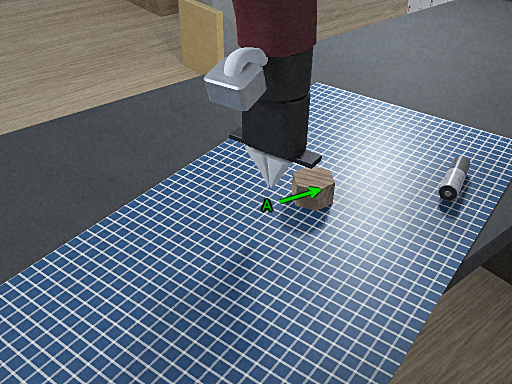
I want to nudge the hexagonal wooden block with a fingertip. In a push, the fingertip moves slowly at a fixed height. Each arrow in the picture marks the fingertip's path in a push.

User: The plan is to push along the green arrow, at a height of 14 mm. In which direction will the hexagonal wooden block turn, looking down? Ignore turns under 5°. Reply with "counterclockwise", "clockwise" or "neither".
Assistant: counterclockwise
